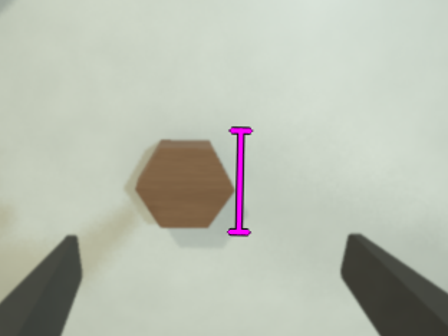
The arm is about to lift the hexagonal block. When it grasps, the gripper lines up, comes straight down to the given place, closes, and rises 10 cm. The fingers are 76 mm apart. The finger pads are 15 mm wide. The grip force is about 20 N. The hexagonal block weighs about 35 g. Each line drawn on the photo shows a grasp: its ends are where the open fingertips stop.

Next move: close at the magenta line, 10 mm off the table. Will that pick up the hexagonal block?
No
